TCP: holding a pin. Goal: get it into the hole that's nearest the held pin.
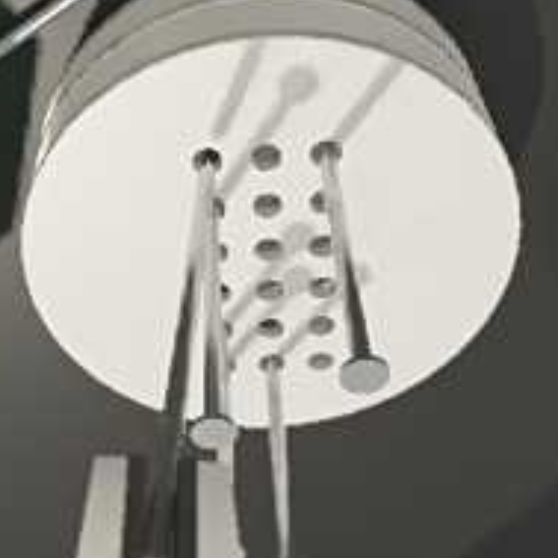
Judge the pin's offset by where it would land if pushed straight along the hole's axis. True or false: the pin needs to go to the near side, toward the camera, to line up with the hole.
False

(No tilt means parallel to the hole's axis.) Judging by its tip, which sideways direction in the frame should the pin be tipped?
Left

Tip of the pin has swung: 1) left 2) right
2
